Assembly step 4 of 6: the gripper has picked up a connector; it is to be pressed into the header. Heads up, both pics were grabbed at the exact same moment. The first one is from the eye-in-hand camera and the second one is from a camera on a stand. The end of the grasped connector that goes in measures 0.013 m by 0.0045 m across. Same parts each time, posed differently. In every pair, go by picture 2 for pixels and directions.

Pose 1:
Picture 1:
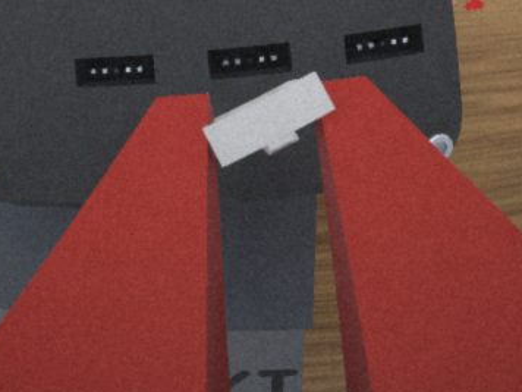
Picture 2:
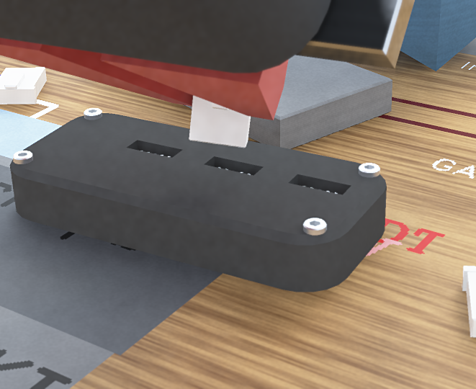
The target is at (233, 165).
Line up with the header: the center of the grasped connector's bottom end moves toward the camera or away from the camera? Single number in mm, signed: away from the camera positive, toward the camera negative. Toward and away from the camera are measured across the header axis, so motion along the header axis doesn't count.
+6.2
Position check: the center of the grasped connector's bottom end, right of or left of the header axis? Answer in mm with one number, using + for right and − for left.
-3.3
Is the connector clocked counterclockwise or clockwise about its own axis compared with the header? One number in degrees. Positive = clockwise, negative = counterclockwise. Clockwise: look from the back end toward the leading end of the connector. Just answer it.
-21
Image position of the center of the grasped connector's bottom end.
(218, 141)
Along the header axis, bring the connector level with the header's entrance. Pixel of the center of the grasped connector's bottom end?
(219, 178)
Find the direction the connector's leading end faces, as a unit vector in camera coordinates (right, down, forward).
[-0.09, 0.93, 0.36]
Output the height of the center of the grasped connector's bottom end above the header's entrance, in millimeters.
9.3 mm

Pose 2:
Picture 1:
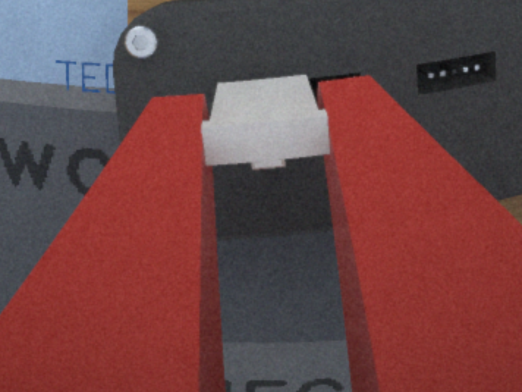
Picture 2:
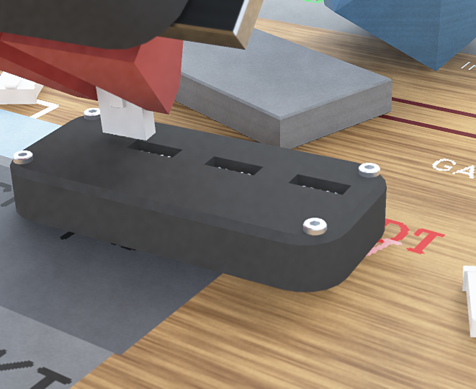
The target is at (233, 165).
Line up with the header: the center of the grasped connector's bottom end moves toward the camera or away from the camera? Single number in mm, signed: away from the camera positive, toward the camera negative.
-17.8
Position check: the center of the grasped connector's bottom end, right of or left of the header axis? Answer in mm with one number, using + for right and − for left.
-25.0
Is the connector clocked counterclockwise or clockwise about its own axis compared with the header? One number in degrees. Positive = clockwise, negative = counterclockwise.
-1
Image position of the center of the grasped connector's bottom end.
(129, 133)
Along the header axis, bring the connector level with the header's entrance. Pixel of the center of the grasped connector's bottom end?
(129, 140)
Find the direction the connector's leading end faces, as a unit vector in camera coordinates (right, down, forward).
[0.09, 0.86, 0.51]
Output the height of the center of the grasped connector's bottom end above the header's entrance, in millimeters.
2.0 mm

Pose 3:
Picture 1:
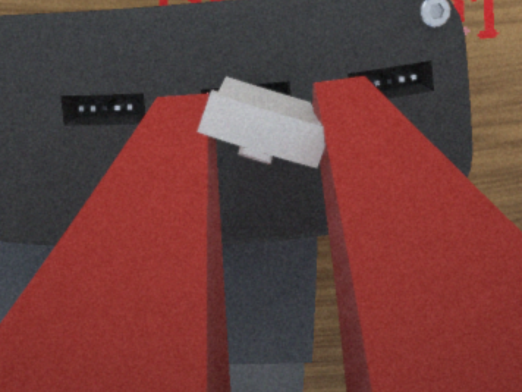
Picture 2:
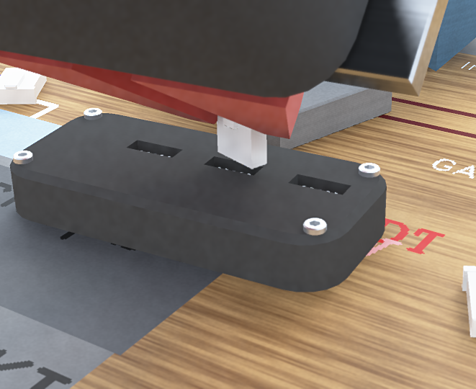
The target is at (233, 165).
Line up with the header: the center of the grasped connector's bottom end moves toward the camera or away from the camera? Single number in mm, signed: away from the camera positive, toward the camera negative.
+1.3
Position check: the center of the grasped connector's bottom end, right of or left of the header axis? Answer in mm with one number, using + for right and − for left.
+2.1
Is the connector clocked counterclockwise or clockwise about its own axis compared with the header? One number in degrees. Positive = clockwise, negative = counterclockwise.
+24
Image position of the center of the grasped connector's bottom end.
(242, 158)
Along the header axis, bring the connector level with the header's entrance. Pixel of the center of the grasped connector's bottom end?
(242, 167)
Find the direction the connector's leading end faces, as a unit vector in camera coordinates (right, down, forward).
[0.04, 0.90, 0.43]
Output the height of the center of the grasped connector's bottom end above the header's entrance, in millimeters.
2.4 mm

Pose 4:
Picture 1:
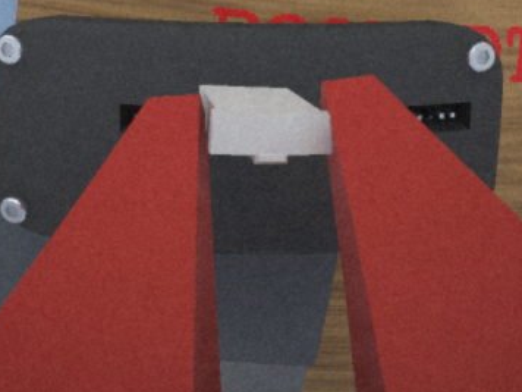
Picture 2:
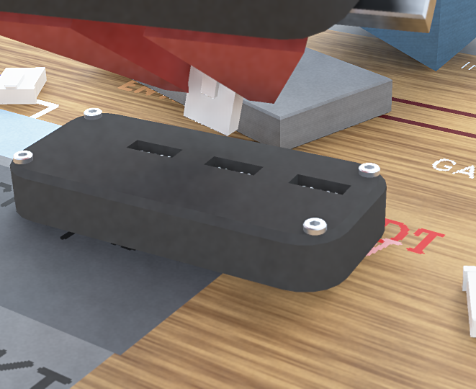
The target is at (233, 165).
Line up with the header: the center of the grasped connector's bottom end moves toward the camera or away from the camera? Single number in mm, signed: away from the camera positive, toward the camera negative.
-9.3
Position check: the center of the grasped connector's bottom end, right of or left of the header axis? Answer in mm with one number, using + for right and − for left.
-5.2
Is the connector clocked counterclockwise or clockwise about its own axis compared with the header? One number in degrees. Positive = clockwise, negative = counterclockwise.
+3
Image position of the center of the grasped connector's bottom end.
(210, 123)
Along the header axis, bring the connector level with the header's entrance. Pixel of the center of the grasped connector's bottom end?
(211, 149)
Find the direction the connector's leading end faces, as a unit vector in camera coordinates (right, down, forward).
[-0.13, 0.83, 0.54]
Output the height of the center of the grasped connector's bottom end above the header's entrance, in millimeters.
7.1 mm

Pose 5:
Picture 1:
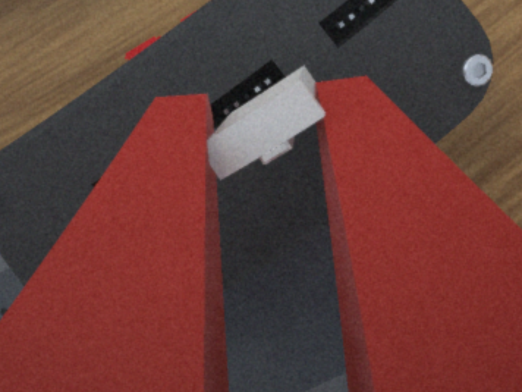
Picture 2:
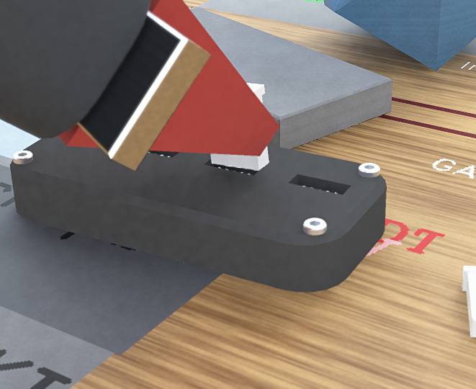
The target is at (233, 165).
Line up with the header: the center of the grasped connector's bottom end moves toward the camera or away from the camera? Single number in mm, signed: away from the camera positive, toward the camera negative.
+4.3
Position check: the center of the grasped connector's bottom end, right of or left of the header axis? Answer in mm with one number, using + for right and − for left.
+1.6
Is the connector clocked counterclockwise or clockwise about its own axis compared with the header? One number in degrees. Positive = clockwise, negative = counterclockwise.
+3
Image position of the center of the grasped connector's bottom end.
(240, 164)
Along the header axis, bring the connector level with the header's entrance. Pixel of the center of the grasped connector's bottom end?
(240, 173)
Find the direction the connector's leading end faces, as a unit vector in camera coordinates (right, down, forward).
[0.13, 0.90, 0.42]
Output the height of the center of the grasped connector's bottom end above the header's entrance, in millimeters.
2.5 mm

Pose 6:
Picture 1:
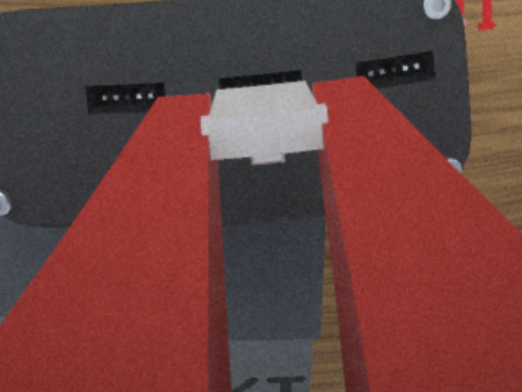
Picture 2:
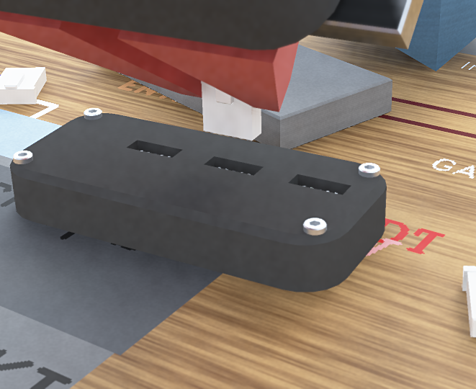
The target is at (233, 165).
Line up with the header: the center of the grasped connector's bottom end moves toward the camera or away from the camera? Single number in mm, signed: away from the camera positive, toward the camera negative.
0.0
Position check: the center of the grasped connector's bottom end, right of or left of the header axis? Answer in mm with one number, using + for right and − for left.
0.0
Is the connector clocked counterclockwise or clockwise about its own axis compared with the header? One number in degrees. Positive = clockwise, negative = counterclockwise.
0
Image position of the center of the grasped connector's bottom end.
(232, 133)
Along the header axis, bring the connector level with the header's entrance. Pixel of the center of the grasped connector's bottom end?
(233, 165)
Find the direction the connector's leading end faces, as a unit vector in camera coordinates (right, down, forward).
[0.05, 0.89, 0.46]
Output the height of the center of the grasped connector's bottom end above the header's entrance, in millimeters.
8.5 mm
